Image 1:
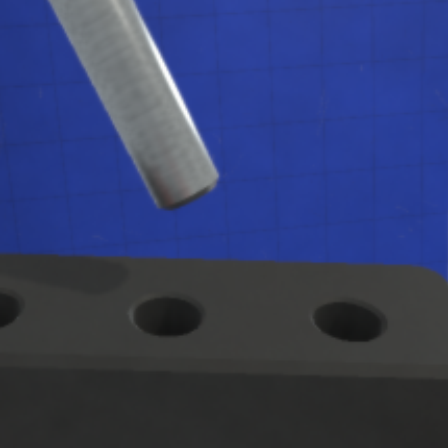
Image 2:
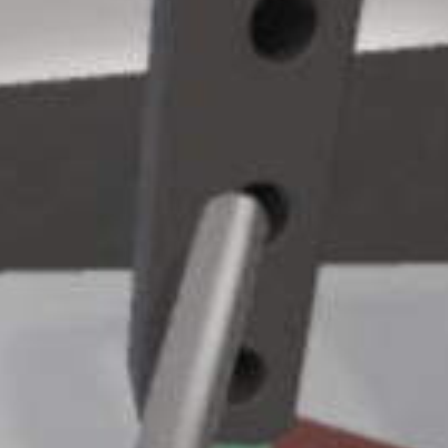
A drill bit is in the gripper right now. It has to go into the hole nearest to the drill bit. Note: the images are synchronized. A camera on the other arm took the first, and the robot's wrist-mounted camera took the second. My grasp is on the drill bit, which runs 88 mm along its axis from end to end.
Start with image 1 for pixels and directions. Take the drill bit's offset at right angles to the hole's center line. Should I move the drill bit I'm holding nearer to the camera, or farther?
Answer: I should move it nearer.
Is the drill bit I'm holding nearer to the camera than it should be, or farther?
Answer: It's farther than it should be.
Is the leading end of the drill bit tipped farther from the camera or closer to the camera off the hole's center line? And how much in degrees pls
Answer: 16 degrees closer
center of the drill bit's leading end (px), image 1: (191, 197)
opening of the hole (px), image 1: (167, 313)
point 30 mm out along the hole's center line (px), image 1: (175, 52)
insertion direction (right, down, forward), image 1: [-0.03, 0.82, 0.57]
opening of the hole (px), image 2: (259, 216)
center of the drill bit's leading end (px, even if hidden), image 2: (235, 217)
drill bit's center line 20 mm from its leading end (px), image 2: (201, 341)
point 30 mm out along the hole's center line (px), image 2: (305, 278)
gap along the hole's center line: 12.6 mm
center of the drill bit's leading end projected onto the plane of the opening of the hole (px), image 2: (220, 196)
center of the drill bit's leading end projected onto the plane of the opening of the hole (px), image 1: (186, 289)
